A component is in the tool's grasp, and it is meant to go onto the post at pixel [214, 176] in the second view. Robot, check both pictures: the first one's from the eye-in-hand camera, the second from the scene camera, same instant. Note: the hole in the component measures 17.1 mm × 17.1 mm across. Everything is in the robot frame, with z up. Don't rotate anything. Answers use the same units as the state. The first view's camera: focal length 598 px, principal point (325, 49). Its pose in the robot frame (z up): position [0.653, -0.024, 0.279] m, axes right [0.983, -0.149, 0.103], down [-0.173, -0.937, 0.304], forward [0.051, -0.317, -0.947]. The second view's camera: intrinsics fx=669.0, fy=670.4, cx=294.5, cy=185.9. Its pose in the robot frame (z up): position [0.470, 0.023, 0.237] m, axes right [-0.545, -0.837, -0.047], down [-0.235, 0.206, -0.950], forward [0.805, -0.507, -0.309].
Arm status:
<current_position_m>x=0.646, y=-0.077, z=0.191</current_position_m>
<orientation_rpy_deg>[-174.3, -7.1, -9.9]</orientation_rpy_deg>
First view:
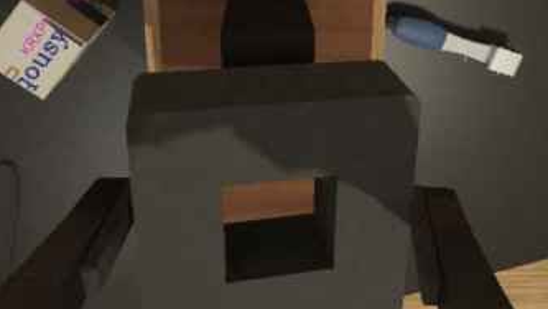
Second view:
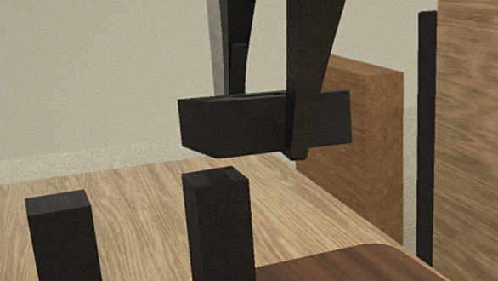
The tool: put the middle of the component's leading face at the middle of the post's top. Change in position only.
x=0.003, y=0.016, z=-0.008
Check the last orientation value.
[-174.3, -7.1, -9.9]
